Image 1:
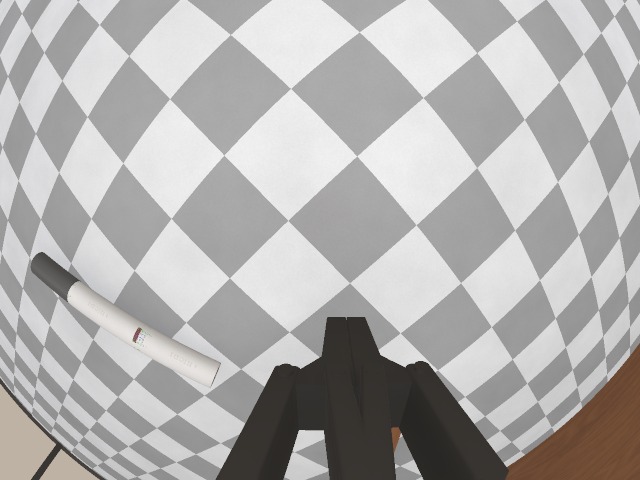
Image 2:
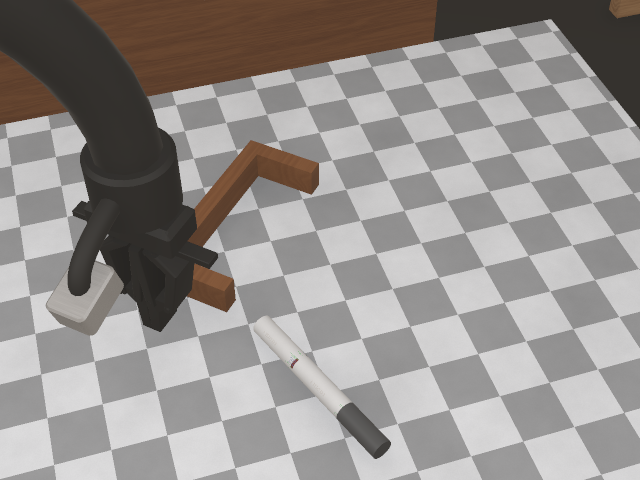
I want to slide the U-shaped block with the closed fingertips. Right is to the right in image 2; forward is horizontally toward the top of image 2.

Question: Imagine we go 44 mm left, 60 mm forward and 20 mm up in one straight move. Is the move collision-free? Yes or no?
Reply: Yes
